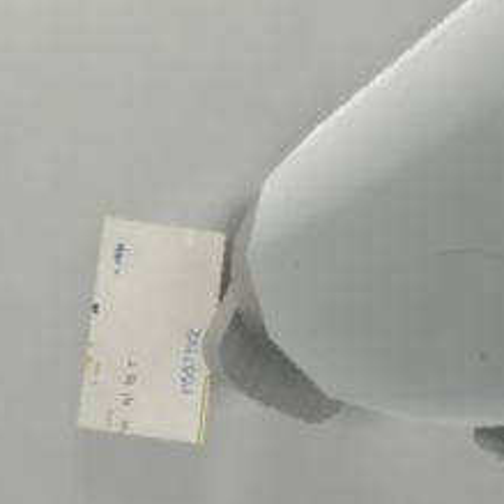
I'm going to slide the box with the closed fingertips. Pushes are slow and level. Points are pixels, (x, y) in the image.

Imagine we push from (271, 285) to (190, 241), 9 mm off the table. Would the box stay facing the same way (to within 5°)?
No.

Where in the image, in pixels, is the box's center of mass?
(151, 328)

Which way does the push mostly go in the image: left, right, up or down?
left
